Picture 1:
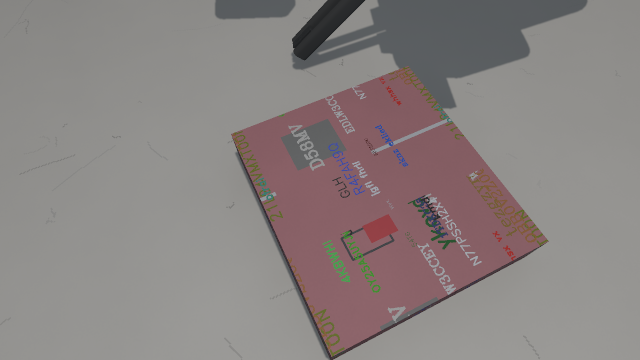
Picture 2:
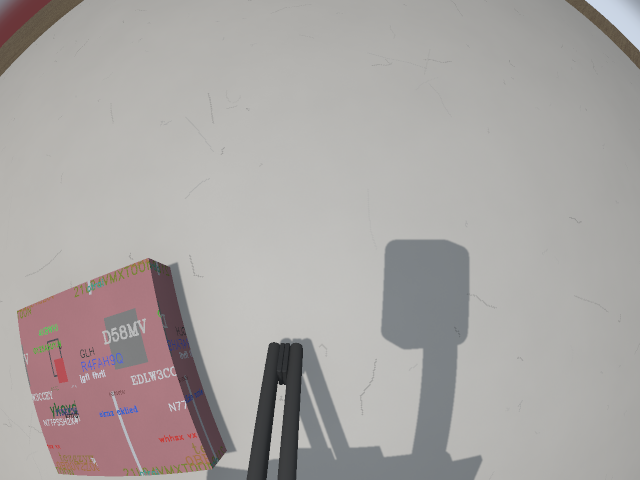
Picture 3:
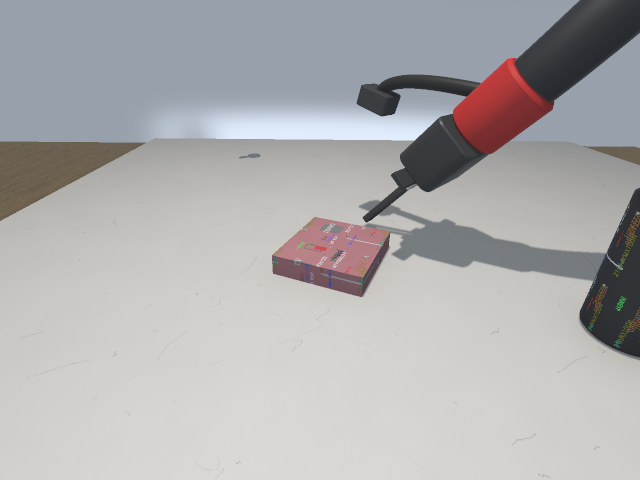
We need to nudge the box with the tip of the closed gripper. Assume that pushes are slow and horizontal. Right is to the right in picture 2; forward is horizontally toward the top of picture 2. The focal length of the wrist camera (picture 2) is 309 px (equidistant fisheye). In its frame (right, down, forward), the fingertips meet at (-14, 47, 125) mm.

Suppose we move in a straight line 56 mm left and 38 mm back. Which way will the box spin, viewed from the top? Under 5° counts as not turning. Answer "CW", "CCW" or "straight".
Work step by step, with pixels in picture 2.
The push goes from (285, 349) to (168, 418).
In picture 2, it goes mostly left.
The center of mass is at (101, 381).
The push's line passes below the center of mass.
Pushing left, below the center of mass, turns it clockwise.
Answer: CW

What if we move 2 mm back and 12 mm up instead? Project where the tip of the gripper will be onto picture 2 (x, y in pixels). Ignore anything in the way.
(282, 358)

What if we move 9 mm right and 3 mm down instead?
(306, 349)

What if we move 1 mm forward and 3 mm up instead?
(285, 347)
